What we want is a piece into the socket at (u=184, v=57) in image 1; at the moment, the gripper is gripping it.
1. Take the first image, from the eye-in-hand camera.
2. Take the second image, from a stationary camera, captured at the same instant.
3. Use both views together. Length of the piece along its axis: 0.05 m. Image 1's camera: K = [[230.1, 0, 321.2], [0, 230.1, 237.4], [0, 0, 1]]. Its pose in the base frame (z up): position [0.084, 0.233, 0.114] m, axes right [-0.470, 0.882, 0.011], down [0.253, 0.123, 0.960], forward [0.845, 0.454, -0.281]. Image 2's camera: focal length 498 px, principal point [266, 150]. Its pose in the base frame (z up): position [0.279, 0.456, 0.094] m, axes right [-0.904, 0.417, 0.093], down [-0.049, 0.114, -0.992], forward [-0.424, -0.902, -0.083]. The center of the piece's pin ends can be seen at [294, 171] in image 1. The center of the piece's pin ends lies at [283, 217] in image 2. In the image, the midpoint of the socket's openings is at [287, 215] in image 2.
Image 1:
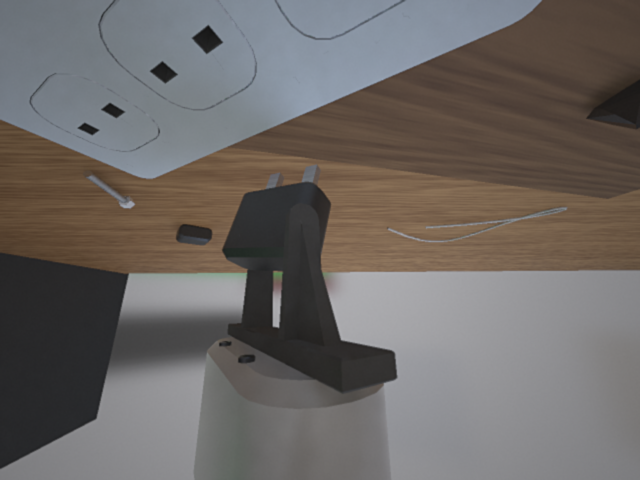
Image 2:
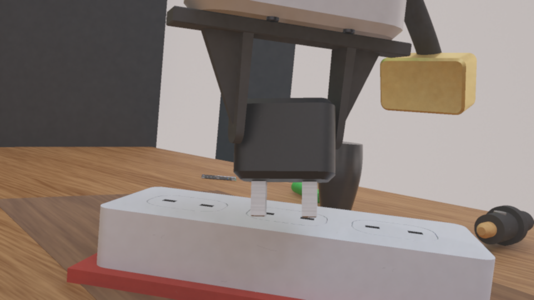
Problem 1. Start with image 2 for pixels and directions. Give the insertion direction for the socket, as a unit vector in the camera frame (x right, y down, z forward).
[-0.09, 0.99, 0.08]

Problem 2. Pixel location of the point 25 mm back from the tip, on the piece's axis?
[284, 159]

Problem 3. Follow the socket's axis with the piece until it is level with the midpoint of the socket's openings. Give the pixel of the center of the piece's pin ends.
[281, 243]

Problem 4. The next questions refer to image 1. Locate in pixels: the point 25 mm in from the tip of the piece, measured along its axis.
[282, 213]

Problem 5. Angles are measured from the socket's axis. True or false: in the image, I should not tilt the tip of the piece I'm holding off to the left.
False

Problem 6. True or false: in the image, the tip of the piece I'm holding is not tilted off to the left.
True

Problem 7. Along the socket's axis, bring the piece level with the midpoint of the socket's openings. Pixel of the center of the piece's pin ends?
[295, 152]

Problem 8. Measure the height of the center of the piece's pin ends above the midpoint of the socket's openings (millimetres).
11.5

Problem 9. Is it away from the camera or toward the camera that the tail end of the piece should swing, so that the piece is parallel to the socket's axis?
away

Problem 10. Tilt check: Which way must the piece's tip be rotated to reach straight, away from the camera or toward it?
The tip must be rotated 4° toward the camera.

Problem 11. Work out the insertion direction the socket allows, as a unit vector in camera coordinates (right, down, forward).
[-0.01, -0.96, 0.28]

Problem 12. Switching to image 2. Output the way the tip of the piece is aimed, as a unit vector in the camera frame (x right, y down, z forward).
[-0.02, 0.99, -0.15]

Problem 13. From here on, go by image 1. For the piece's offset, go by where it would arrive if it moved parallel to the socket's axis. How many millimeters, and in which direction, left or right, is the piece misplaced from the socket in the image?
44.8 mm, right

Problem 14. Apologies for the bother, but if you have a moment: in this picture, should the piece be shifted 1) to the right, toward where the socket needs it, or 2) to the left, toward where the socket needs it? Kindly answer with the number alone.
2

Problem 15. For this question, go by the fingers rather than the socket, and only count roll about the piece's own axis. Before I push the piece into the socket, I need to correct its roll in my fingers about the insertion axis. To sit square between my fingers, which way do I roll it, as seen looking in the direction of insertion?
Counterclockwise

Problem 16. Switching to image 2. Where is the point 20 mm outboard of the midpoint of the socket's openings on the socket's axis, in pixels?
[290, 179]

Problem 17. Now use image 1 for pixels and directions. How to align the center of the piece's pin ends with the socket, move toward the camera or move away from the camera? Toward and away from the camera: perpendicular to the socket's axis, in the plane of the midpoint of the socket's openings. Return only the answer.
toward

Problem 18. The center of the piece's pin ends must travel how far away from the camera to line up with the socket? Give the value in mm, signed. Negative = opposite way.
-35.2

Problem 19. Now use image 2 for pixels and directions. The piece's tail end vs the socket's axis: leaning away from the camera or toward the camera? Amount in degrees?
13 degrees away

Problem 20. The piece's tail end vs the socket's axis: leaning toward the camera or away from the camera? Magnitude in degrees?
13 degrees away
